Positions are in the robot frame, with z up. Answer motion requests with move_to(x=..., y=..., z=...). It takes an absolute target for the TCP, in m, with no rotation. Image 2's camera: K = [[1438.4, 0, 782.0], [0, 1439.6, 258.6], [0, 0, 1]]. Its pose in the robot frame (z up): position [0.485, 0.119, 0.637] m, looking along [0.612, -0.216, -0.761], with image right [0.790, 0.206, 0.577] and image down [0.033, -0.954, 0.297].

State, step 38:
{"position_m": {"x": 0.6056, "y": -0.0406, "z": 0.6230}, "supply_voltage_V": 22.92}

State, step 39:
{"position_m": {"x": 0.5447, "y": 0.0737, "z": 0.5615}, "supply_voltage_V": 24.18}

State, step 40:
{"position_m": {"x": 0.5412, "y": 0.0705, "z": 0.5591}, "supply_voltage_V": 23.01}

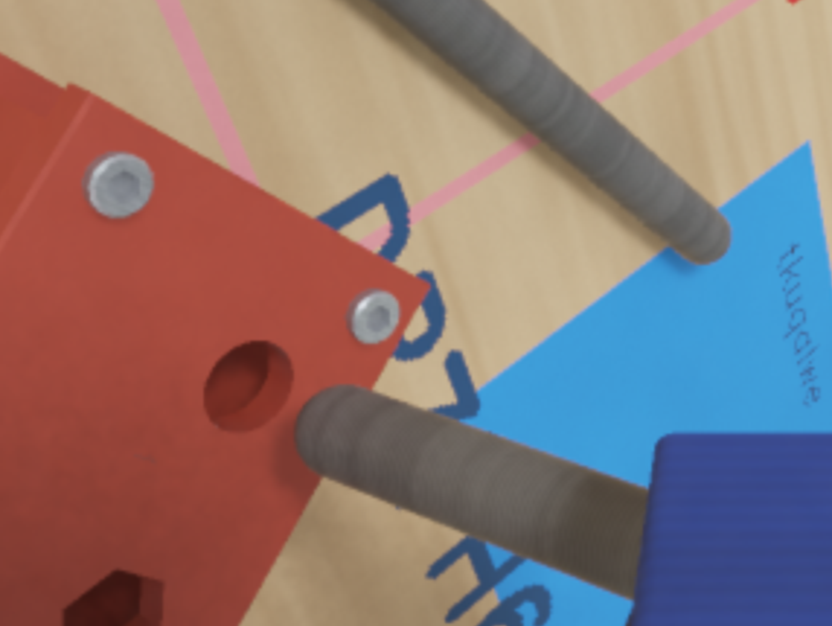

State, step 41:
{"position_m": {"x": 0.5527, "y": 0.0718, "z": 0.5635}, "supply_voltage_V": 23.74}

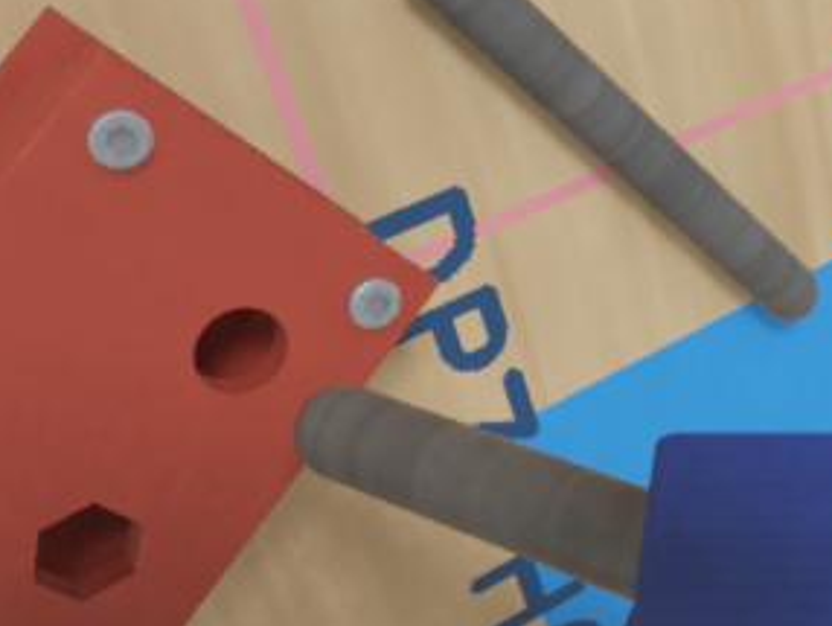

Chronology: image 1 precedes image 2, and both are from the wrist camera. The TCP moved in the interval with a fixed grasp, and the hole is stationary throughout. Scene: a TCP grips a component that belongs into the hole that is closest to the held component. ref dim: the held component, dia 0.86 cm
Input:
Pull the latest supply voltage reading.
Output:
23.74 V

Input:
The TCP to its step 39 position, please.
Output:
move_to(x=0.5447, y=0.0737, z=0.5615)
